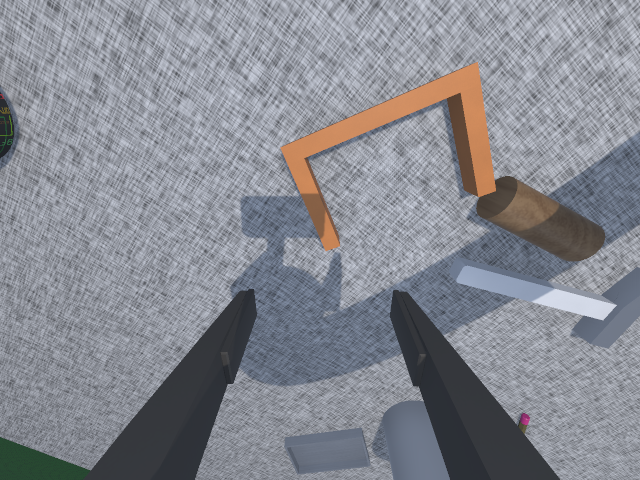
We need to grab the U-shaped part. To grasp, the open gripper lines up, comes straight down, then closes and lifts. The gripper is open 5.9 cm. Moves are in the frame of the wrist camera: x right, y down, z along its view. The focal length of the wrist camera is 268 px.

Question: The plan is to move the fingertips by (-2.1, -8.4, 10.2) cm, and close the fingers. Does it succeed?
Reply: Yes

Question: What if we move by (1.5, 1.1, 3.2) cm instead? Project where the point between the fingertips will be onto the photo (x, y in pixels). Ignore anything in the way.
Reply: (349, 308)

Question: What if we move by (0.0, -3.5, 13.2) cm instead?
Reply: (321, 231)

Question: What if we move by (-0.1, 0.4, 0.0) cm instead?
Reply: (321, 312)

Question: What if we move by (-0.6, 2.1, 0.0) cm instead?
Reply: (310, 350)

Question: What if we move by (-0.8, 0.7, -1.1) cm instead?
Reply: (303, 327)

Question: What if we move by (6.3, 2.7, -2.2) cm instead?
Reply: (501, 393)

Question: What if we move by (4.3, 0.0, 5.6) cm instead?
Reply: (388, 282)

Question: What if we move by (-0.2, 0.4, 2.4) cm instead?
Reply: (318, 300)
